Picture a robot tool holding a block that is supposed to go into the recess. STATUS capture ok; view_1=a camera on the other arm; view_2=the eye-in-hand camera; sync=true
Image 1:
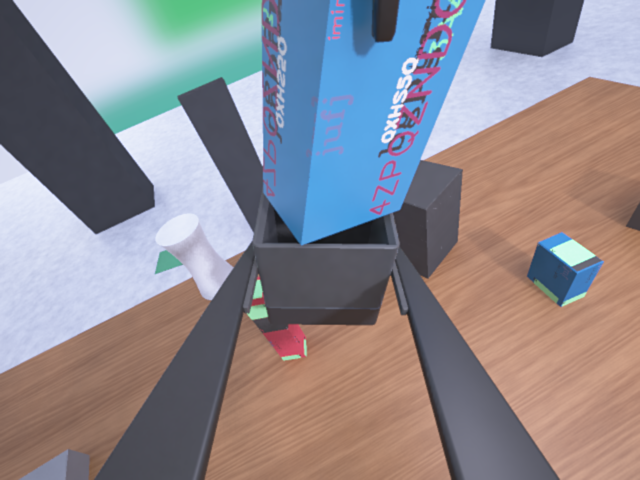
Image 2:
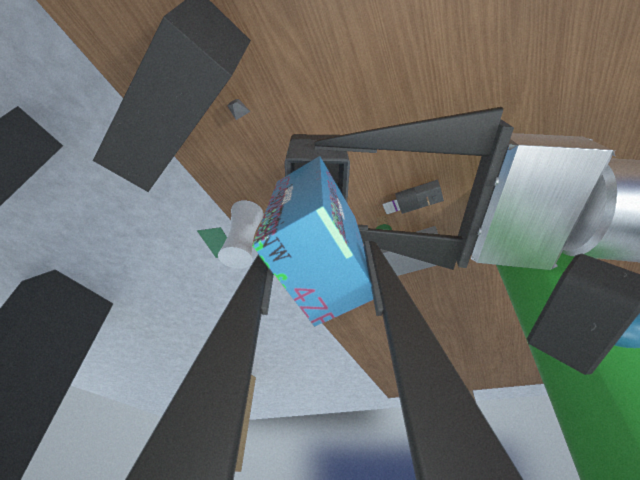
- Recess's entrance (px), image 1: [325, 210]
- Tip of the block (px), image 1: [332, 201]
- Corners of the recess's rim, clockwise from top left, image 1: [270, 184], [379, 186], [390, 241], [261, 239]
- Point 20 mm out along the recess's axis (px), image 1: [326, 167]
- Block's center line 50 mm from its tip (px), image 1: [360, 58]
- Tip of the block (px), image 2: [317, 199]
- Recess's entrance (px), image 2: [316, 200]
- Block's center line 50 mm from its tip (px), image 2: [317, 233]
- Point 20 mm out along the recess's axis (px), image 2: [316, 214]
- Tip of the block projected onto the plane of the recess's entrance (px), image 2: [317, 196]
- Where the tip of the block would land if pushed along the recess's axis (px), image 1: [331, 210]
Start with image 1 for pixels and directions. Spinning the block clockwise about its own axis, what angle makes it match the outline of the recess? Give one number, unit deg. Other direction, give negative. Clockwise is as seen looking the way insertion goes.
31
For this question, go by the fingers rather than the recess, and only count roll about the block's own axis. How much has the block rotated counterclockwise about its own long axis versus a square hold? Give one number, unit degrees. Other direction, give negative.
31
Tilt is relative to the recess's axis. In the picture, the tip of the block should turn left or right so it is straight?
right
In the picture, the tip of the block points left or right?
left
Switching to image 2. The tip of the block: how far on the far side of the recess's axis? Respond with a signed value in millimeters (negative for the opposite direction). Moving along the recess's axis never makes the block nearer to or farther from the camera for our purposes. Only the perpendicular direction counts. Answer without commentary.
-2.5
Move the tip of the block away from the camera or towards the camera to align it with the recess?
Away
